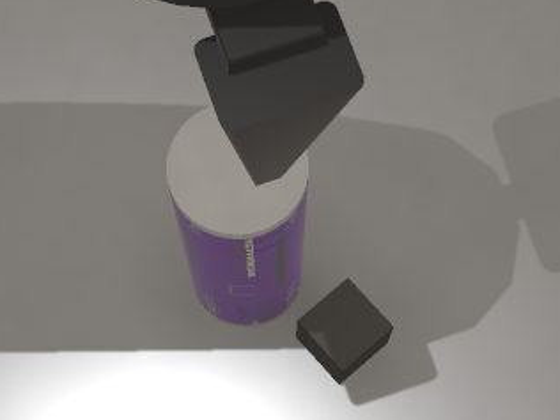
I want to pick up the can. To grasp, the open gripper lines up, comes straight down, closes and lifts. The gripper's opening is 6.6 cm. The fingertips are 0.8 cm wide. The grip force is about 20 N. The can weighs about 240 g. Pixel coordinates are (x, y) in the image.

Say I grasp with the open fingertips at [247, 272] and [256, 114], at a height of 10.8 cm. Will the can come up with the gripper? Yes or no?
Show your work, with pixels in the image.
Way in: clear.
The fingers overlap it by 2.6 cm from their tips.
Width at the pads: 5.2 cm
Once gripped, the pads press on it head-on.
Weight: about 240 g
Center of mass: [242, 228], 0.5 cm horizontally from the middle of where it's gripped
The pads can hold that.
Answer: Yes
